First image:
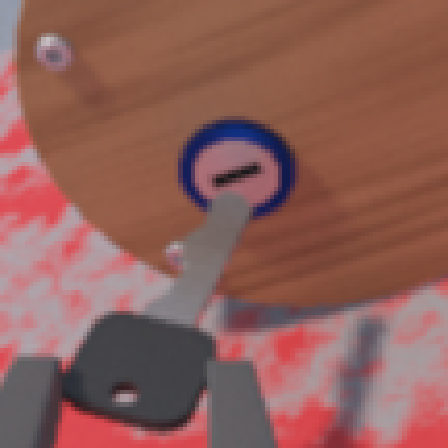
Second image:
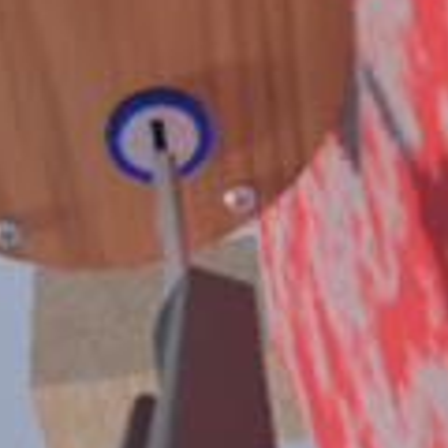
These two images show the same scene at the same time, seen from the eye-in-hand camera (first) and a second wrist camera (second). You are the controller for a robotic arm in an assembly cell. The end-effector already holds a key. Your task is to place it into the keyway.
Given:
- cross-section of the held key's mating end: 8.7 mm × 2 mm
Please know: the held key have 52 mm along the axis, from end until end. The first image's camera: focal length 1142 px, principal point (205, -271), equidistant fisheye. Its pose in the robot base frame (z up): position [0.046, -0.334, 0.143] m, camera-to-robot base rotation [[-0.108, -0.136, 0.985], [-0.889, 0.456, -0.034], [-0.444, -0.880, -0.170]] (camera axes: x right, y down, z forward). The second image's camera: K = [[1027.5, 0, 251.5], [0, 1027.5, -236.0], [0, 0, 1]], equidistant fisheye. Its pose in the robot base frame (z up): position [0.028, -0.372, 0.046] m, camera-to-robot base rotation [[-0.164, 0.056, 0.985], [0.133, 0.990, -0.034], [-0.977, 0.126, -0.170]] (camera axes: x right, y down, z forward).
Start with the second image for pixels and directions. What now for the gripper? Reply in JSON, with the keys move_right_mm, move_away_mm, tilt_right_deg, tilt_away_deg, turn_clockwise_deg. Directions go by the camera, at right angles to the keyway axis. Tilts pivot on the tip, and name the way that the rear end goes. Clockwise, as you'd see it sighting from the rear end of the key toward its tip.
{"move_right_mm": 0.3, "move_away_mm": 0.0, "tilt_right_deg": 4, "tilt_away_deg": -12, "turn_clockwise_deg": -26}
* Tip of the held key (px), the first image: (232, 195)
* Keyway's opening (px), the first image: (236, 175)
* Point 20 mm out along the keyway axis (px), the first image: (225, 247)
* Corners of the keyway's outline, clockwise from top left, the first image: (208, 177), (257, 161), (264, 172), (215, 189)
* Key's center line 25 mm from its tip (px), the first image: (182, 293)
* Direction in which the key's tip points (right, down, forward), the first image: [0.32, -0.28, 0.91]
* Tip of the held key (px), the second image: (161, 157)
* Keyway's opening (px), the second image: (159, 139)
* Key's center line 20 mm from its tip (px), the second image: (171, 237)
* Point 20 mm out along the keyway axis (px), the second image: (172, 197)
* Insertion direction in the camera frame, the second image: [-0.19, -0.18, 0.96]
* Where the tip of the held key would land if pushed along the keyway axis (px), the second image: (157, 139)
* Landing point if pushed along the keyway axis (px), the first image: (235, 173)

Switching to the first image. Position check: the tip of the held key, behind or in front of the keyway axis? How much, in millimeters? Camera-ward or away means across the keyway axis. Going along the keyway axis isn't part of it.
0.3 mm in front
